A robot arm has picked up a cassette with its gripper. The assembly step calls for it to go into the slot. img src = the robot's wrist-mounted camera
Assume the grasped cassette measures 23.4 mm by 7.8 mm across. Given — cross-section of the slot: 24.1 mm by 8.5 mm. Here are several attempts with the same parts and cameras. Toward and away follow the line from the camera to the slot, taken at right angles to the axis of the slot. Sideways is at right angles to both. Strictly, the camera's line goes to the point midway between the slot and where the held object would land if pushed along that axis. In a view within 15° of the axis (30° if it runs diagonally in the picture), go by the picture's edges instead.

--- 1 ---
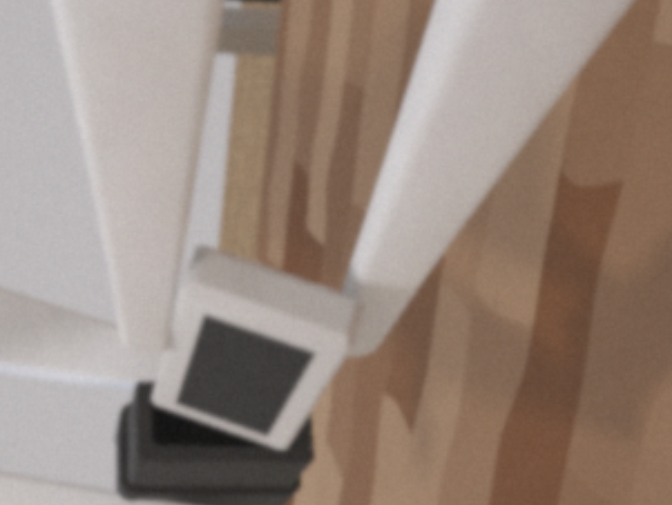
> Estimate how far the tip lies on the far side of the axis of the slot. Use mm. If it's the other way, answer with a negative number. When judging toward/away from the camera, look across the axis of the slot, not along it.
1.7
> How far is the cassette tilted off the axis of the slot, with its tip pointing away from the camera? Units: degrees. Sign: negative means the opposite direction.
-3
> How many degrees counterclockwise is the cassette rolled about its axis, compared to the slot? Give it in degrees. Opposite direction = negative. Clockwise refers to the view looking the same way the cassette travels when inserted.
-20
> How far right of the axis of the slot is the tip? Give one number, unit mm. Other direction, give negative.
-1.0
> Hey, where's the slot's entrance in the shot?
[224, 421]
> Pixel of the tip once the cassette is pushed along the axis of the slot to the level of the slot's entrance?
[223, 409]
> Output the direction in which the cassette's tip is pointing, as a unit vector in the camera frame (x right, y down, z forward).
[-0.07, 0.43, 0.90]

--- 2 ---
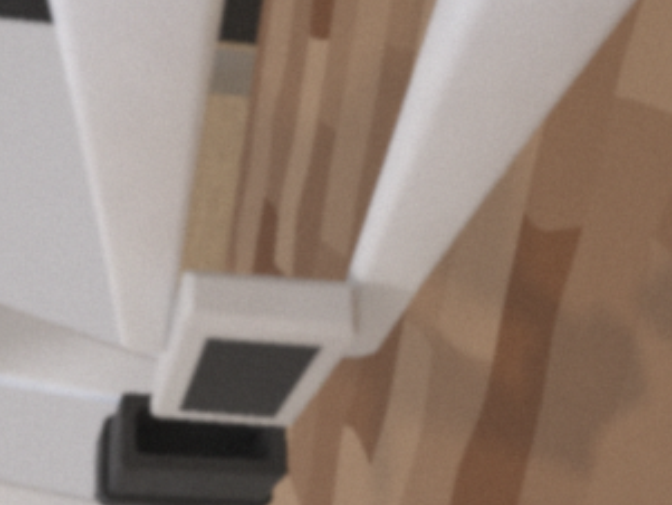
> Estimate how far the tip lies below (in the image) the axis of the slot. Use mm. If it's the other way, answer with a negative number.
-2.6
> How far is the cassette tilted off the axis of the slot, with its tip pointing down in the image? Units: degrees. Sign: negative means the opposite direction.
-1
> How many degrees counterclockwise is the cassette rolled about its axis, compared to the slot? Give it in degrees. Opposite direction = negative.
-2
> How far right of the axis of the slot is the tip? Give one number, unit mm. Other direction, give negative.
1.1
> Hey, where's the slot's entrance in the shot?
[204, 433]
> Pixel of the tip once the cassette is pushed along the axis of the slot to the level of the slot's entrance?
[210, 419]
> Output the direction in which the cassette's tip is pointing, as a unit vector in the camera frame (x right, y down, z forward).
[-0.06, 0.38, 0.92]

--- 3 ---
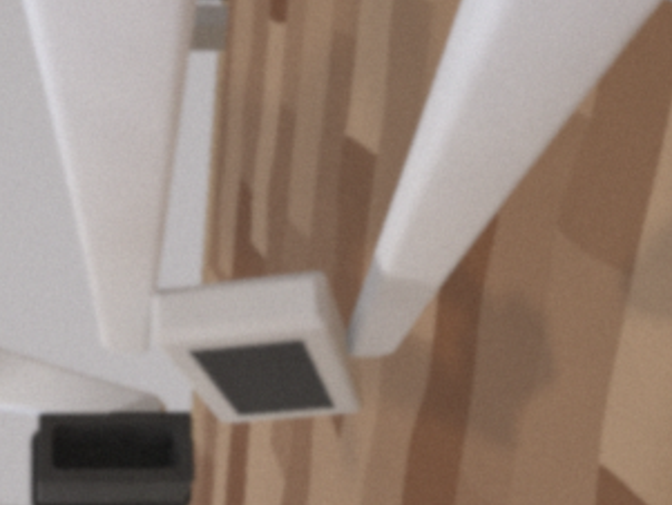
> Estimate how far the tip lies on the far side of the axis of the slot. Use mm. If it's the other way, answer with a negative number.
12.7
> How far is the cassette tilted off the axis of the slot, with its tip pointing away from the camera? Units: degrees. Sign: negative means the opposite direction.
10
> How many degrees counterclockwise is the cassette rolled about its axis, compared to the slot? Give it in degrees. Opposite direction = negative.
-1
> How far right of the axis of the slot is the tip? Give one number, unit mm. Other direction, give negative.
23.7
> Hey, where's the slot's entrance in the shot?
[116, 446]
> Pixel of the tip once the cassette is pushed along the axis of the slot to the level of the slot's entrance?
[258, 442]
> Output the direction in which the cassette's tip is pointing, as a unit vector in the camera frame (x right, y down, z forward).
[0.29, 0.35, 0.89]

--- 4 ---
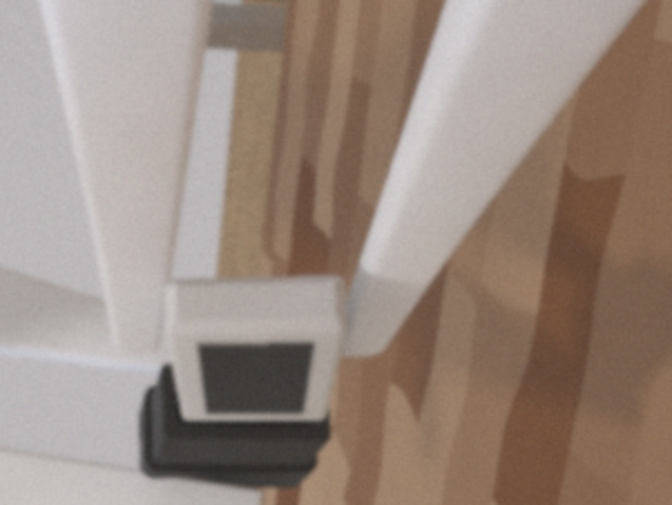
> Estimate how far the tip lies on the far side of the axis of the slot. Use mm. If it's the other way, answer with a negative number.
-1.9
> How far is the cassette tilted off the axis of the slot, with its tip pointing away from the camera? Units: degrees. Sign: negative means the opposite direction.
5
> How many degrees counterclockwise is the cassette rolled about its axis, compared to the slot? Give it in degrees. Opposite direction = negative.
-1
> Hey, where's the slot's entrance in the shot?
[246, 401]
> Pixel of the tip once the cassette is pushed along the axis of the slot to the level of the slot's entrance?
[245, 413]
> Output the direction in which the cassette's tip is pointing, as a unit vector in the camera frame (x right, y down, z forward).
[0.10, 0.37, 0.92]

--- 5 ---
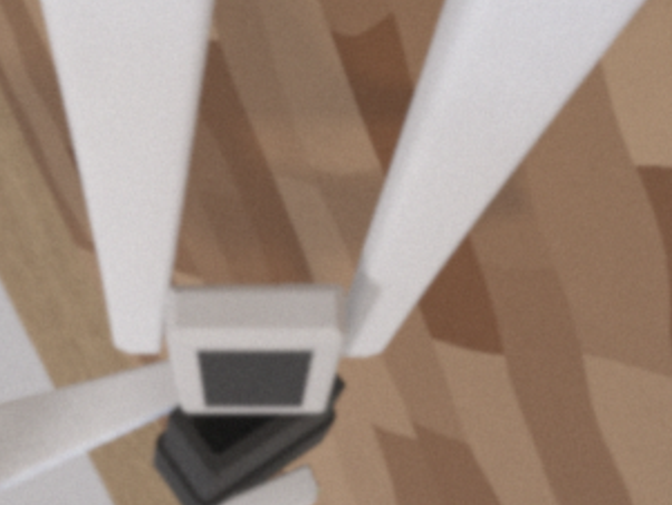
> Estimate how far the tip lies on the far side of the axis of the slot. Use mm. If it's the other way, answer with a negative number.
-1.8
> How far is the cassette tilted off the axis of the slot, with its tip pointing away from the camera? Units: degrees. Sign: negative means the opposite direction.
7
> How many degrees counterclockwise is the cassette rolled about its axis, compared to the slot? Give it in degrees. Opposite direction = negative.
-36
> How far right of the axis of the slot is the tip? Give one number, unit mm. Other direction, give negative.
-1.3
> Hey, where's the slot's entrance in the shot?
[257, 399]
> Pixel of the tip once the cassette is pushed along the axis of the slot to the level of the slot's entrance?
[247, 406]
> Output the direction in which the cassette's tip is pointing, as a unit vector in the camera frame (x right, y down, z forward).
[0.10, 0.31, 0.94]

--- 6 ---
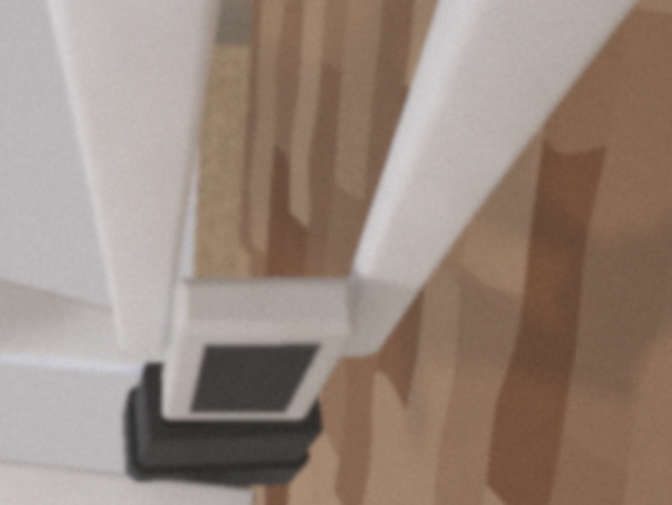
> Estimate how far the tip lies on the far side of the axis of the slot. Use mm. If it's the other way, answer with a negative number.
-0.3
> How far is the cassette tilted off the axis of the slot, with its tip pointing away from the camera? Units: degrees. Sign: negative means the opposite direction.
2
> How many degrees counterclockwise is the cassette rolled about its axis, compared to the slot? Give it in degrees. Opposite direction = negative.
-3
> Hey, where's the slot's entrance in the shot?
[232, 397]
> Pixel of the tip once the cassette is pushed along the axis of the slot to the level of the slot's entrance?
[232, 399]
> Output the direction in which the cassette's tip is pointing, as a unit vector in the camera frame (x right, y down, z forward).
[-0.01, 0.36, 0.93]

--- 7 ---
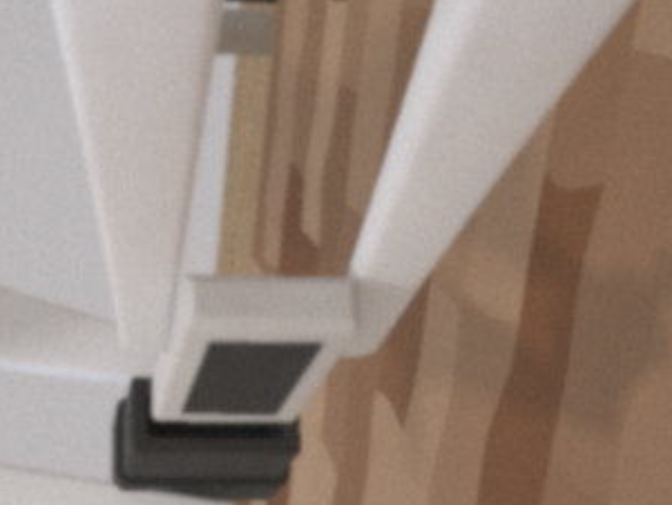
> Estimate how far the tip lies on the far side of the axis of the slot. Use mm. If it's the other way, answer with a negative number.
0.0
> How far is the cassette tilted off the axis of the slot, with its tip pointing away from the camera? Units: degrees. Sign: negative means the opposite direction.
0
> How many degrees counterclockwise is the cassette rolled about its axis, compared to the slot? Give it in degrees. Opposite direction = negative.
0
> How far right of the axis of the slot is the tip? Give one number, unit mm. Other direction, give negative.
0.0
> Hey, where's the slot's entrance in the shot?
[215, 414]
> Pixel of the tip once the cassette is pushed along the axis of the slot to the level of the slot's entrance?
[215, 414]
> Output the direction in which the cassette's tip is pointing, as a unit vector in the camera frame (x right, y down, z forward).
[-0.06, 0.38, 0.92]

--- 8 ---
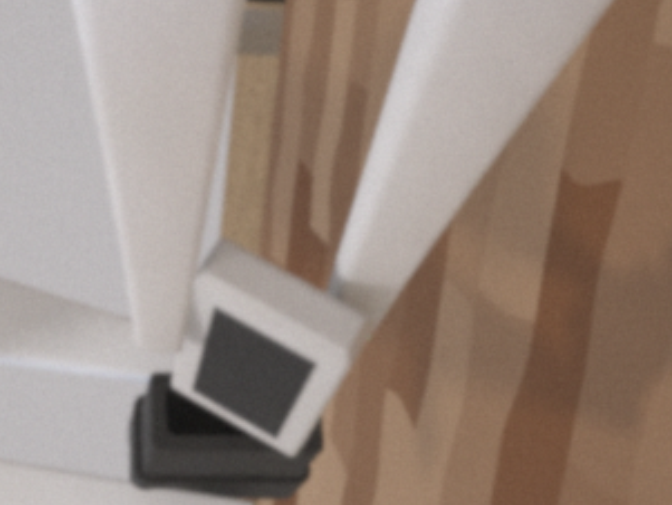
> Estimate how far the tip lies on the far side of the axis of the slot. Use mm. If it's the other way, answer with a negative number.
-0.3
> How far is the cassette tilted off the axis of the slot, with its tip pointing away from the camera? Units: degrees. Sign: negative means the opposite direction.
0
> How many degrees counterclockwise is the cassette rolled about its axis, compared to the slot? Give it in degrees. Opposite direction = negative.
-32
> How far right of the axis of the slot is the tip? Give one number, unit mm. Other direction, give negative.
0.2
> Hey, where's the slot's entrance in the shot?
[236, 411]
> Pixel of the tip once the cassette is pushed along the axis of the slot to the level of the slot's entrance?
[236, 413]
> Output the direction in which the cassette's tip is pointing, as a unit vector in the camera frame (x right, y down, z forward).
[-0.03, 0.40, 0.92]
